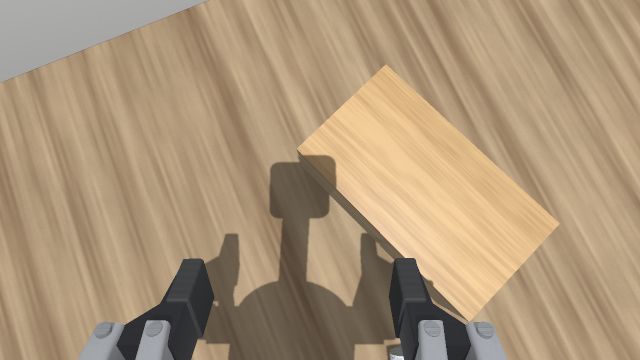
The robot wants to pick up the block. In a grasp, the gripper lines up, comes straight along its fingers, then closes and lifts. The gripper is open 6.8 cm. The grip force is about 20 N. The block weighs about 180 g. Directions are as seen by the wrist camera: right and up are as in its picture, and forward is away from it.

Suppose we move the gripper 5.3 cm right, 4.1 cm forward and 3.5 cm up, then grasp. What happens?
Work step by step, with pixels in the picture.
Open fingertips: (343, 184) and (482, 183)
Their height above the table: 3.5 cm
Way in: a finger hits the block at (499, 236).
Answer: A finger hits the block on the way in.

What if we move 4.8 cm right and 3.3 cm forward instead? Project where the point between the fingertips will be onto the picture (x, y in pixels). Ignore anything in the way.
(405, 258)

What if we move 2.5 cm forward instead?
(303, 263)

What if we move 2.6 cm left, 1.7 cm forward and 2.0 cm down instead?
(240, 313)

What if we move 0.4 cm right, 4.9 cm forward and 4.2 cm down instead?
(313, 334)
